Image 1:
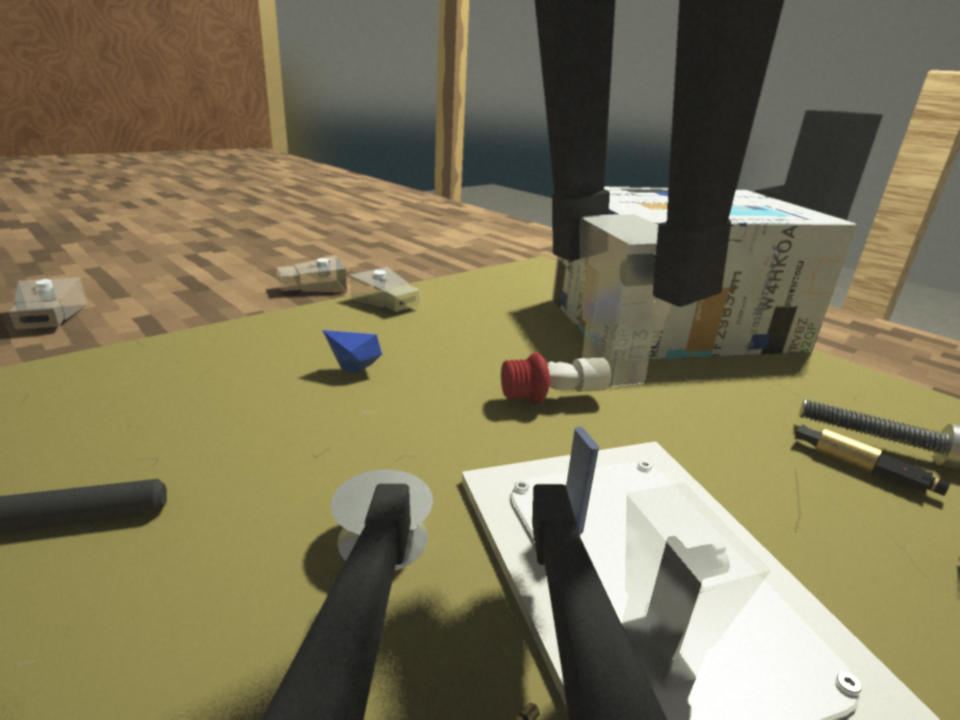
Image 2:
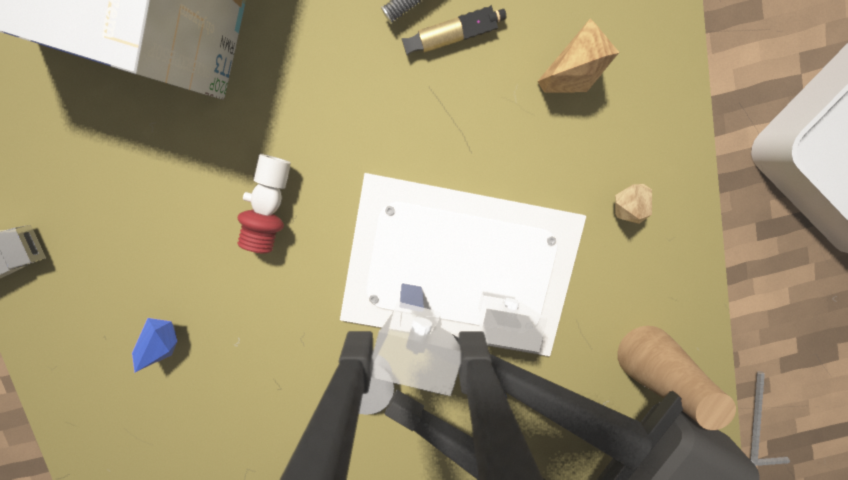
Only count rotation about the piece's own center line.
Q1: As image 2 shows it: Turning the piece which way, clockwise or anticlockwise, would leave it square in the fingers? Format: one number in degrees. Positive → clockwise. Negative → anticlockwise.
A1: -15
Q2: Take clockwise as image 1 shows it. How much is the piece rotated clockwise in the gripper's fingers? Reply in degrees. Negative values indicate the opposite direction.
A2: 15
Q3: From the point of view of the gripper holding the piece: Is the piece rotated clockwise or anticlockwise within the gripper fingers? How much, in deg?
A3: Clockwise, 15 degrees
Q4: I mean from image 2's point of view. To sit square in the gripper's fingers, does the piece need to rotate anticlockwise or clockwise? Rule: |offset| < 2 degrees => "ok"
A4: Anticlockwise
